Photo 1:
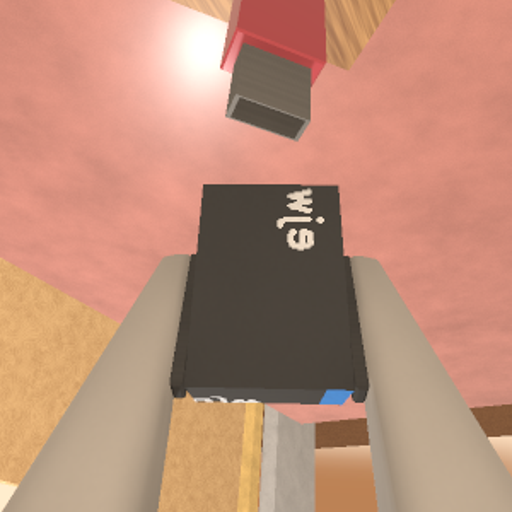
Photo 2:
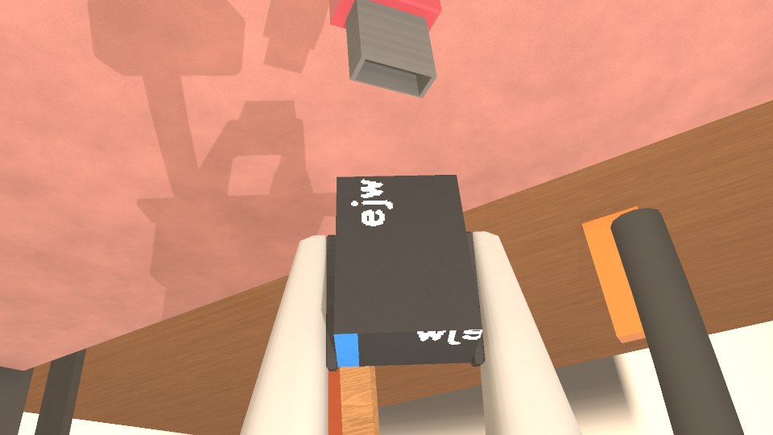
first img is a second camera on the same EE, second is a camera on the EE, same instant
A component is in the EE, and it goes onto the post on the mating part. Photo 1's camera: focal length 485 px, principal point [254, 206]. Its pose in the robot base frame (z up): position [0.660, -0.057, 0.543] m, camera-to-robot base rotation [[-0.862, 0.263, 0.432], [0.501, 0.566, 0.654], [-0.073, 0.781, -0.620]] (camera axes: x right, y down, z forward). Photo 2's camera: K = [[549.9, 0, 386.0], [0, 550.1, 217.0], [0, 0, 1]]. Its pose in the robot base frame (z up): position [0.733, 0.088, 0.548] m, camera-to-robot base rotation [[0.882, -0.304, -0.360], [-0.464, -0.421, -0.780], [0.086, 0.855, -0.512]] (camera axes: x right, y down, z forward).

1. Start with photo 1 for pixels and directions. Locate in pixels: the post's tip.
[267, 118]
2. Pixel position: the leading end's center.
[270, 202]
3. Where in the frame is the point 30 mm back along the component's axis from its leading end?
[268, 371]
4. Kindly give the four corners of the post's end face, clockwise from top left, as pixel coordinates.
[235, 94], [311, 121], [297, 141], [225, 116]
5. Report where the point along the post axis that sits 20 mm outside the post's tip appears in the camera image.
[262, 185]
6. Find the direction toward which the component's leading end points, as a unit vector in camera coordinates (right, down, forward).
[0.02, -0.86, 0.51]
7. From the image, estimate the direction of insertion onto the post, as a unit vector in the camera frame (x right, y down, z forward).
[0.07, -0.78, 0.62]
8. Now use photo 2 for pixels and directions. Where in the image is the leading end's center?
[395, 195]
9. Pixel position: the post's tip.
[393, 78]
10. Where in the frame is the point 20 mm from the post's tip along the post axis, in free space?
[402, 149]
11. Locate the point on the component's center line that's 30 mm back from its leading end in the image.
[405, 329]
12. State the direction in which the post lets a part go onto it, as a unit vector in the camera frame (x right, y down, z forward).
[-0.09, -0.85, 0.51]
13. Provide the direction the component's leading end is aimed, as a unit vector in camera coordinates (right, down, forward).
[-0.04, -0.78, 0.63]
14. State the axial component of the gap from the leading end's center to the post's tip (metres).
0.0279 m
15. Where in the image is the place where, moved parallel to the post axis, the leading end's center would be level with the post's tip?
[384, 93]
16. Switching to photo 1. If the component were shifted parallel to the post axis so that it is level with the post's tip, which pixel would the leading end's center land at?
[277, 103]
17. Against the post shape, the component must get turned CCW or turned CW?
CW
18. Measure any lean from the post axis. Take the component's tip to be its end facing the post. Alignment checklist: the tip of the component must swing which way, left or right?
right
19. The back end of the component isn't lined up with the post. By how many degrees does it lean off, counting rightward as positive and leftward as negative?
+3.0°
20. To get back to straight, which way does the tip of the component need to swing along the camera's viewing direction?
Away from the camera
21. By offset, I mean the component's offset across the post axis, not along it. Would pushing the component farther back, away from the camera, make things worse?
No
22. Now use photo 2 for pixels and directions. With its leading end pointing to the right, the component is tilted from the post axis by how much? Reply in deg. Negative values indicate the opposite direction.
1.7
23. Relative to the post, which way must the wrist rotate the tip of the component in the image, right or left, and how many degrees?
Left, 1.7 degrees
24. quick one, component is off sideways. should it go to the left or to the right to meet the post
to the right
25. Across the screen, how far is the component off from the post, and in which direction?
2.5 mm to the left
